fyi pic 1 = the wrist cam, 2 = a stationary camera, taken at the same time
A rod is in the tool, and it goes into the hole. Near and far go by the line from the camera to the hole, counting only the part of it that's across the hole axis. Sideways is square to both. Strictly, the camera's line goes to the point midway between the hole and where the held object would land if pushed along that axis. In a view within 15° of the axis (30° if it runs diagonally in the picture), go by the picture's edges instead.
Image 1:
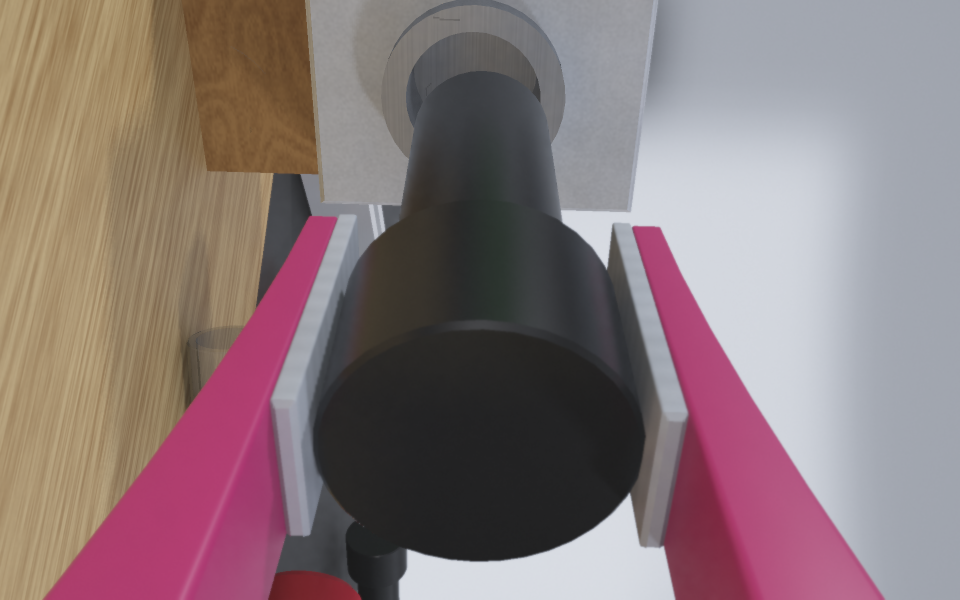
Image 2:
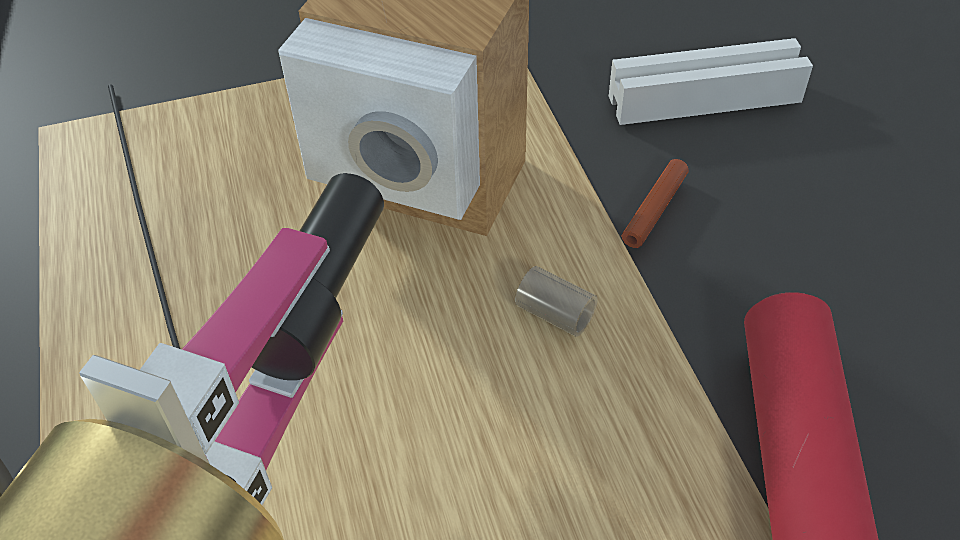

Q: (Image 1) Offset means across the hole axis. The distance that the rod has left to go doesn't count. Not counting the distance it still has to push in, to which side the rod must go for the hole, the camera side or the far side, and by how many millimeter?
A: To the far side, 2.0 mm.
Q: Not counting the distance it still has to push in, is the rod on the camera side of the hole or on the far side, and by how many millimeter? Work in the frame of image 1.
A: On the camera side, 2.0 mm.
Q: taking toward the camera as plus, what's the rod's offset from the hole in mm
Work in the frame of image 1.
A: +2.0 mm
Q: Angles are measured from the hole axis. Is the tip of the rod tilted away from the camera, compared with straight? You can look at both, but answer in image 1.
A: No
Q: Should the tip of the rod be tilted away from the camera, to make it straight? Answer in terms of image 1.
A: Yes
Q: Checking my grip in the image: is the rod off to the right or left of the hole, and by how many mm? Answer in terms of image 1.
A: Right, 1.6 mm
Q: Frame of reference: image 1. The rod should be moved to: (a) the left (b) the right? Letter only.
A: a
